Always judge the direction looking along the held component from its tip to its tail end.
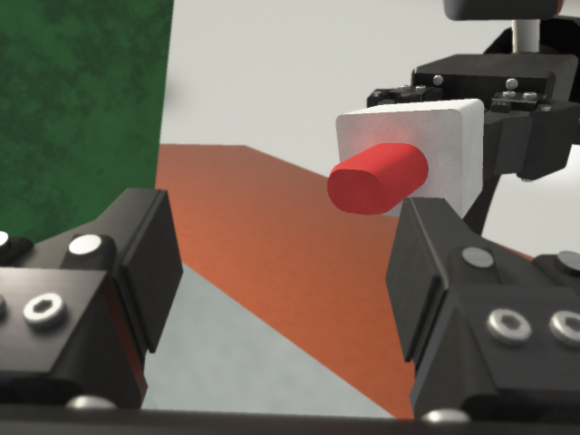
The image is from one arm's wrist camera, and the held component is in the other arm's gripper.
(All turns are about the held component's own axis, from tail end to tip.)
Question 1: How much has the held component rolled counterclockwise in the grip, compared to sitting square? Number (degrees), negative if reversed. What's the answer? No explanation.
+8
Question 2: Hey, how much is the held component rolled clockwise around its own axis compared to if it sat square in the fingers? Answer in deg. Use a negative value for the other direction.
-8
